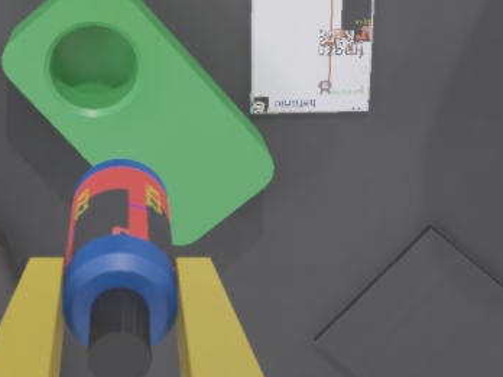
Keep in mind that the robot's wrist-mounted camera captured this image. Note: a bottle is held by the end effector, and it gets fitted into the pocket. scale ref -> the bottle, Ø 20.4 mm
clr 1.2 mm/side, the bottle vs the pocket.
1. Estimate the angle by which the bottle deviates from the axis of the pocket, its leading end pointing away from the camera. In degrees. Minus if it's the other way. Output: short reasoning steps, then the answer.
If it were straight, the bottle would be seen about 27° from end-on
It's seen about 28° from end-on
Its back end leans 28 - 27 = 1° farther from the camera, so its leading end points closer to the camera
Final answer: -1

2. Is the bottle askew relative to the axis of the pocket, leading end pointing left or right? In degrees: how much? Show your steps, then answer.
Leading end at [120, 197]
50 mm back along its center line: [119, 349]
If it were straight, that would be at [124, 343]
The difference has a component of 4.4 px left
At about 6.24 px/mm, that's 4.4 / 6.24 = 0.7 mm
Its back end leans asin(0.7 / 50) = 1° that way, so its leading end points right
Final answer: 1° right

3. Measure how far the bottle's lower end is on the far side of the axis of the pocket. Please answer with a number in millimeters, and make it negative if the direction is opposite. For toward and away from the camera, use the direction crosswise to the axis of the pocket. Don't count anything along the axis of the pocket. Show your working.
Leading end at [120, 197], pocket at [93, 69]
Gap along the axis ≈ 35.3 mm
Pushed straight in, it lands at [119, 133]
Its miss has a component of 63.4 px farther from the camera
Scale that way ≈ 3.66 px/mm
Offset = 63.4 / 3.66 = 17.3 mm
Final answer: +17.3
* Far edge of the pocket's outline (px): [93, 111]
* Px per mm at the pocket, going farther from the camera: 3.7
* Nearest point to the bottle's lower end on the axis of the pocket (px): [90, 122]
